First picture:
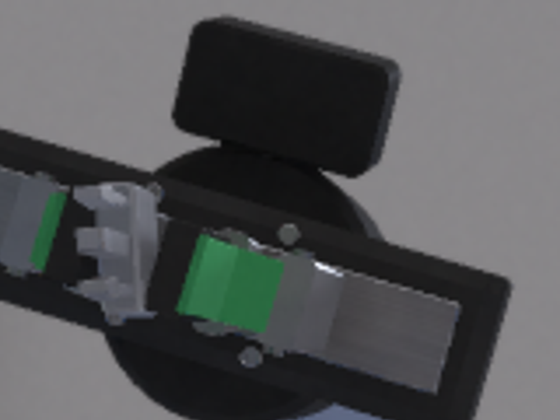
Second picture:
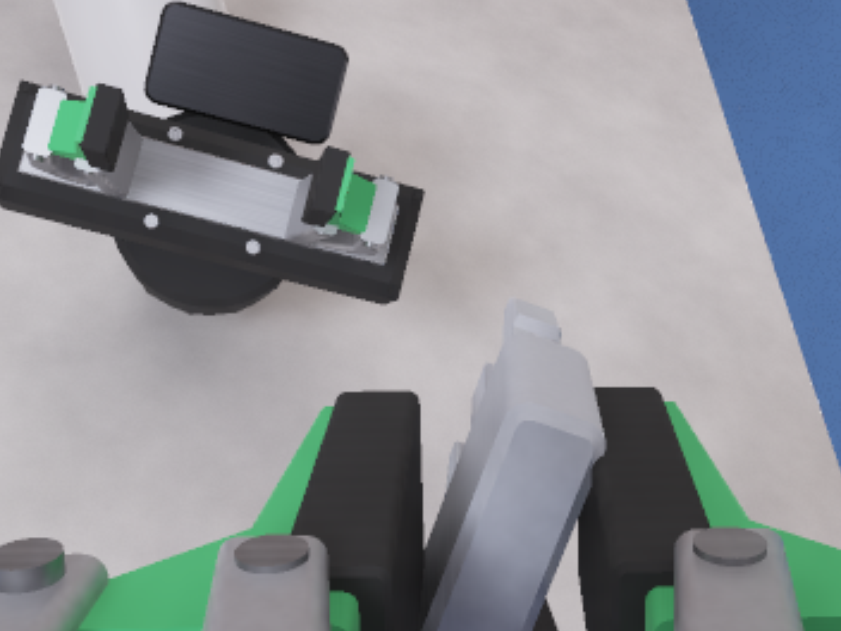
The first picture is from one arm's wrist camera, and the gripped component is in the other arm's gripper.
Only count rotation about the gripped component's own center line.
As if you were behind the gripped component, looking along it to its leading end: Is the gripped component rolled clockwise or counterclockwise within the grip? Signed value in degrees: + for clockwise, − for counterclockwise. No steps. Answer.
+21
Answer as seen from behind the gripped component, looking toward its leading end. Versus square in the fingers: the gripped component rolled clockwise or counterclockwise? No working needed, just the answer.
clockwise
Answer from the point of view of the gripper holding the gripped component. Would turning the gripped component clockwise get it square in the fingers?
no
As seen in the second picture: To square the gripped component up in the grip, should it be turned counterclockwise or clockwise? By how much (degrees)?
21° counterclockwise
